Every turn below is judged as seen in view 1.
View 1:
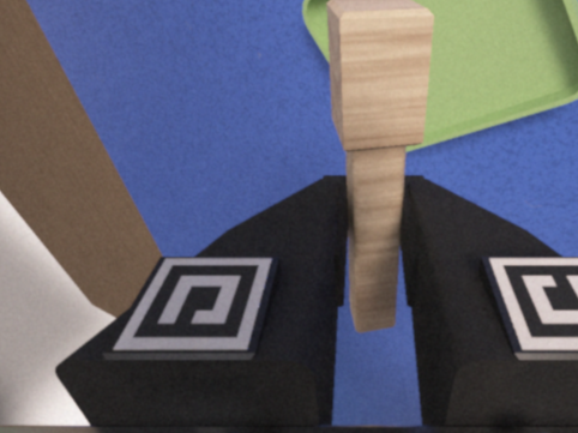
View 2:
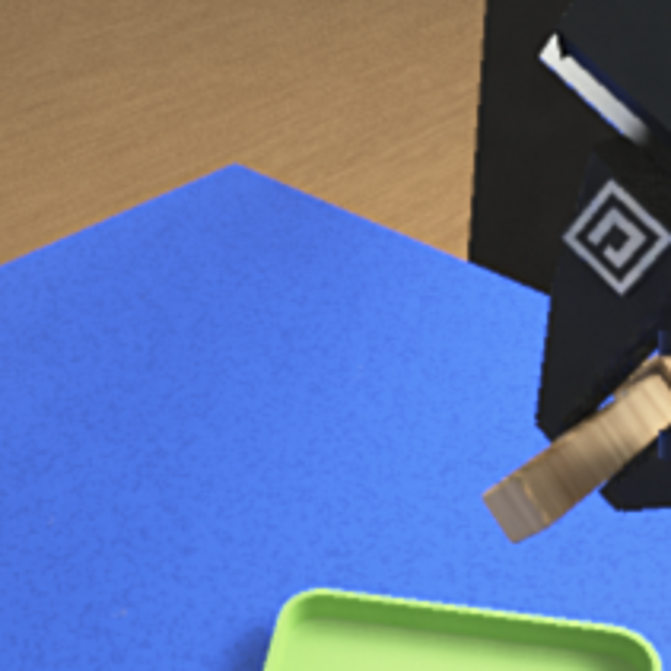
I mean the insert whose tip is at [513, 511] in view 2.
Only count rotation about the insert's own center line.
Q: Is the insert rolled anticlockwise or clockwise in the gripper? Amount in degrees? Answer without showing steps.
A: 12° anticlockwise
